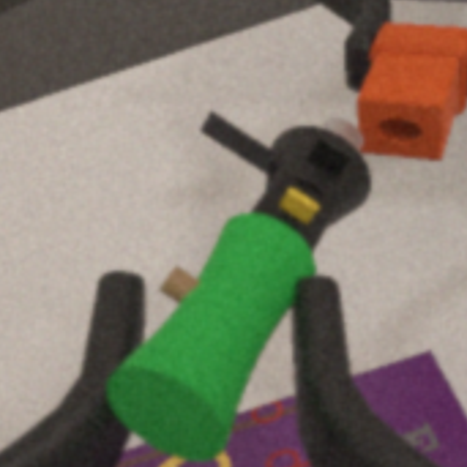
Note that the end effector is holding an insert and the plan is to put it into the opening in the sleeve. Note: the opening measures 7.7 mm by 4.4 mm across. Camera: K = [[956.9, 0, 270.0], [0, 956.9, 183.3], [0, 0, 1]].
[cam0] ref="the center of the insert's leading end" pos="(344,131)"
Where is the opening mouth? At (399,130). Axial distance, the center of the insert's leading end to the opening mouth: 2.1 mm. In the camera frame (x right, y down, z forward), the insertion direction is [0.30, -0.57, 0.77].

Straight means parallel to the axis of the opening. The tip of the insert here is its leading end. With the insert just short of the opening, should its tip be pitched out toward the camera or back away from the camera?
Out toward the camera
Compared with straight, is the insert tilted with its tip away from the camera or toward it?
It's tilted with its tip away from the camera.
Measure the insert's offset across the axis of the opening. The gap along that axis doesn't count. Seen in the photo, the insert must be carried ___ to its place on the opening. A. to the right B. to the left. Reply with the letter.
A
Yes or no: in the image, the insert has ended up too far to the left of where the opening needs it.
Yes
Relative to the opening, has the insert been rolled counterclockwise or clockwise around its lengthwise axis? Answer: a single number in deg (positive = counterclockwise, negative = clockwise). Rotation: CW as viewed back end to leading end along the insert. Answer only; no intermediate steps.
-30
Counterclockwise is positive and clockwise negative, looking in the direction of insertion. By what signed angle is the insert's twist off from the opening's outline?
-30°
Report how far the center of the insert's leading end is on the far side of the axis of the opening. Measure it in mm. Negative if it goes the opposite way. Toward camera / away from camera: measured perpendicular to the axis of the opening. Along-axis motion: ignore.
3
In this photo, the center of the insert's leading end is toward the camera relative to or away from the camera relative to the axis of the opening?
Away
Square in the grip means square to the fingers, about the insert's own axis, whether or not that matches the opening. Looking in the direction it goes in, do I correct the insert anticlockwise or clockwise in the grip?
anticlockwise
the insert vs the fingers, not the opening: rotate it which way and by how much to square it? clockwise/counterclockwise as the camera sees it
counterclockwise, 25°
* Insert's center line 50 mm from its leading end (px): (245,289)
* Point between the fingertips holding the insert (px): (219,299)
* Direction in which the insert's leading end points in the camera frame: [0.31, -0.44, 0.84]
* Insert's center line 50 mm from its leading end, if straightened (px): (250,337)
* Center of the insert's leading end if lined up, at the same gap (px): (396,137)
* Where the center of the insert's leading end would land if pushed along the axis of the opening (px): (347,125)
